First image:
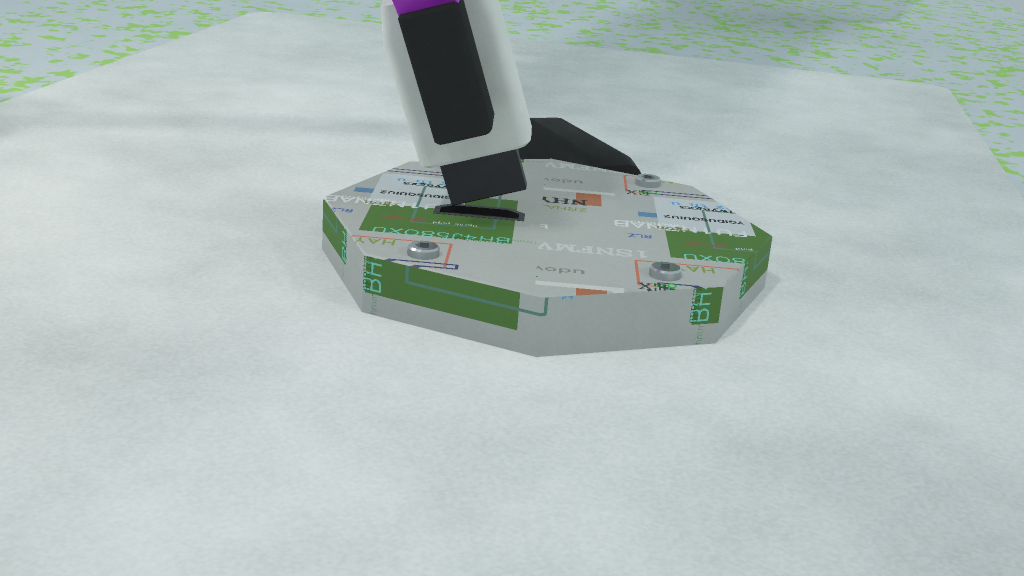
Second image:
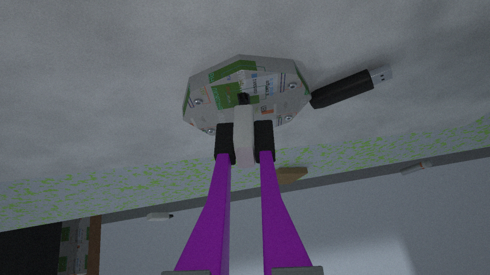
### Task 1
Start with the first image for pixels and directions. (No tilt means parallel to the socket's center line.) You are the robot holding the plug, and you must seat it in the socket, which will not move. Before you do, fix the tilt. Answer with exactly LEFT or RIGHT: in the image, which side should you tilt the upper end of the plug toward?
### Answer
RIGHT
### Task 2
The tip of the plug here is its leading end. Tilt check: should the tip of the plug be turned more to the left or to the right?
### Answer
left
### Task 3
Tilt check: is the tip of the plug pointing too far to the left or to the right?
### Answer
right
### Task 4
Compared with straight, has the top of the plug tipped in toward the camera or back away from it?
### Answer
It has tipped 6 degrees in toward the camera.
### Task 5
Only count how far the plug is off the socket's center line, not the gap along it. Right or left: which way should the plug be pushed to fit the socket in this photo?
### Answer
It should be pushed to the left.
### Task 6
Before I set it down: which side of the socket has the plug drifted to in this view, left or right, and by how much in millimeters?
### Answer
Right, 1.6 millimeters
